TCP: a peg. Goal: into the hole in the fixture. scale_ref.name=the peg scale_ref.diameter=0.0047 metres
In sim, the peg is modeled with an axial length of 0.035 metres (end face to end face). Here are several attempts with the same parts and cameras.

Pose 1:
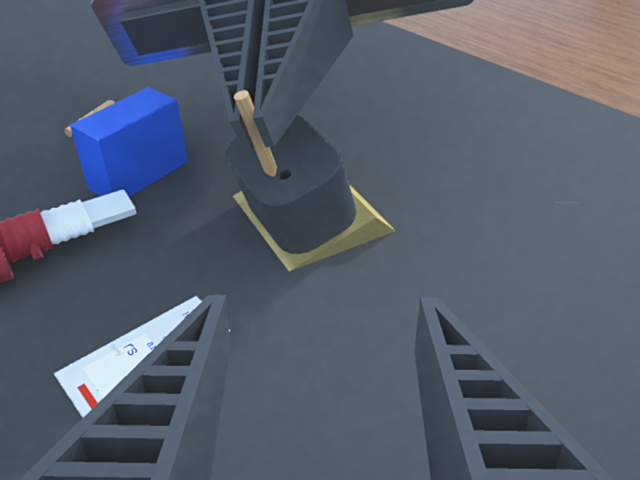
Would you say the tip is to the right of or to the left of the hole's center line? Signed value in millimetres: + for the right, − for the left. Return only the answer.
-4.1

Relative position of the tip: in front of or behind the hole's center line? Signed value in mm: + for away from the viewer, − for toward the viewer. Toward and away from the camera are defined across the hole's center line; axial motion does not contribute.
-9.7

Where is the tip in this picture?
[272, 174]

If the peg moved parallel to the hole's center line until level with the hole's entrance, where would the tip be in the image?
[281, 194]

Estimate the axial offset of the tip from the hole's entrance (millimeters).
10.1 mm

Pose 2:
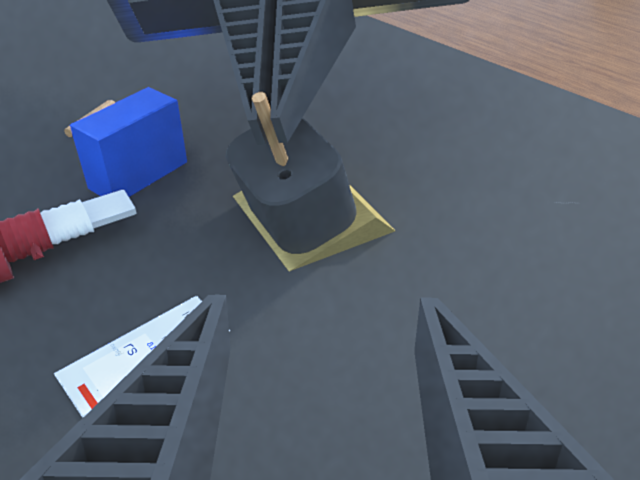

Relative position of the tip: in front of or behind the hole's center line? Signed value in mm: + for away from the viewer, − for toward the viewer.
5.0

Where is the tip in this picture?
[283, 164]

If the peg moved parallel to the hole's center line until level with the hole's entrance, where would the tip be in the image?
[283, 165]

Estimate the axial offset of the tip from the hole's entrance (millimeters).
0.5 mm

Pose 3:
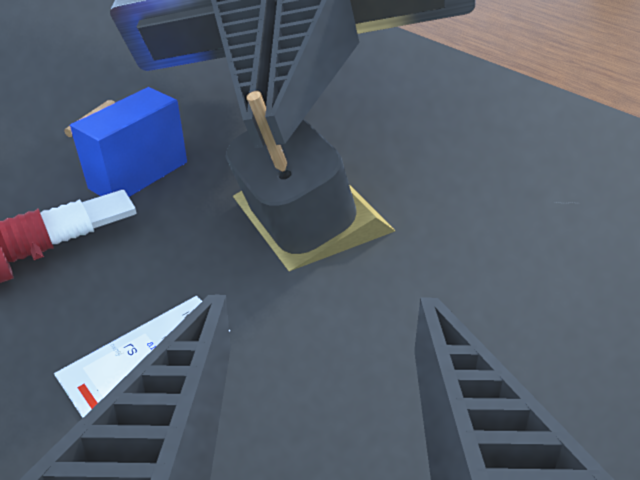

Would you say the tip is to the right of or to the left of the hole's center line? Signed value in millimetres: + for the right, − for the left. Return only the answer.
0.0

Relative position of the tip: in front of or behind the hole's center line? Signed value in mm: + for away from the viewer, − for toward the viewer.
0.0

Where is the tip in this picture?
[283, 169]

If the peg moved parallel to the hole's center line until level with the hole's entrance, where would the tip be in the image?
[284, 174]

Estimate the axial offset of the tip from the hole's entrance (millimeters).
2.4 mm

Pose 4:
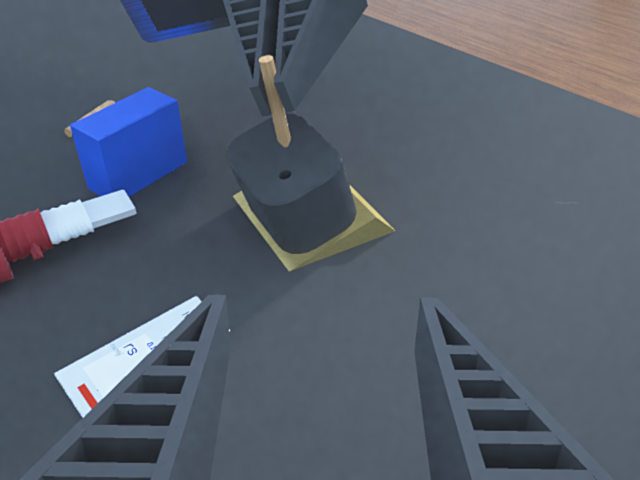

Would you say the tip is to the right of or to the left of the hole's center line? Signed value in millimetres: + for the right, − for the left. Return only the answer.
4.2

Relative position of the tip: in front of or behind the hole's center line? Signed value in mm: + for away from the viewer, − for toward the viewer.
1.0

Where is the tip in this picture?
[285, 145]

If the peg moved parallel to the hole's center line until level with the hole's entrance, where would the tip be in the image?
[294, 168]

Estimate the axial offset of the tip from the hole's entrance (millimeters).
11.6 mm
